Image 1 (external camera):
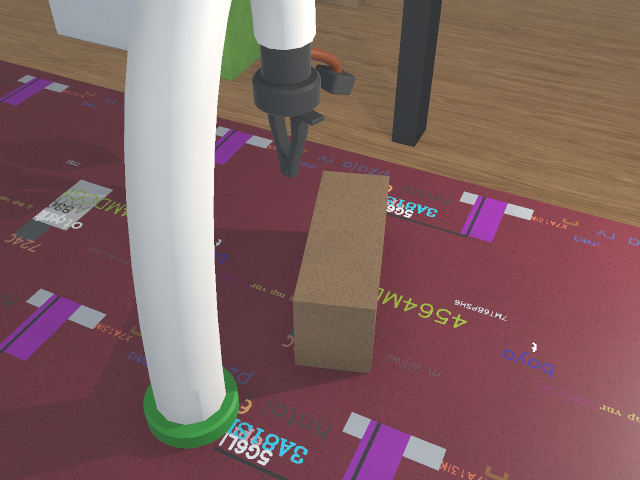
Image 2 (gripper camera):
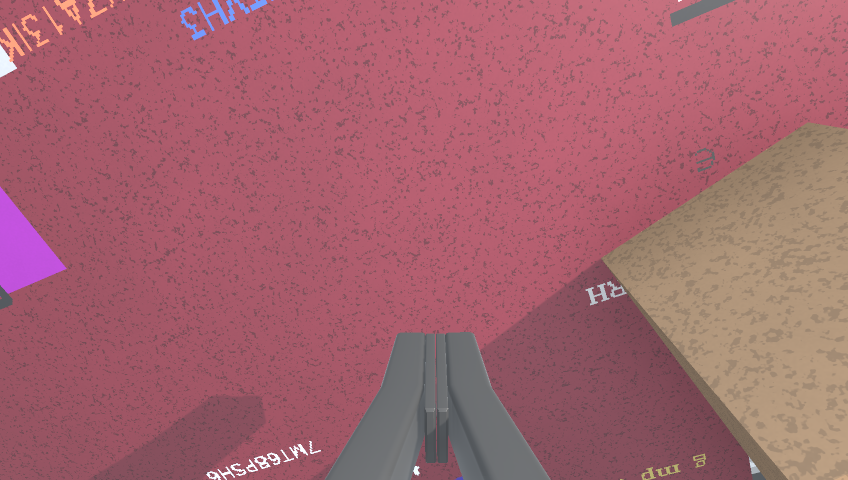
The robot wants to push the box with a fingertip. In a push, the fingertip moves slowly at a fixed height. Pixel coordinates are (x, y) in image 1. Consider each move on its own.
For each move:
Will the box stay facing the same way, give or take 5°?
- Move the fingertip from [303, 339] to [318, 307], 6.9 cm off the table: Yes.
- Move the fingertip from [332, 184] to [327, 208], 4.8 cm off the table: Yes.
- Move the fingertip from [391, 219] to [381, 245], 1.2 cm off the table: Yes.
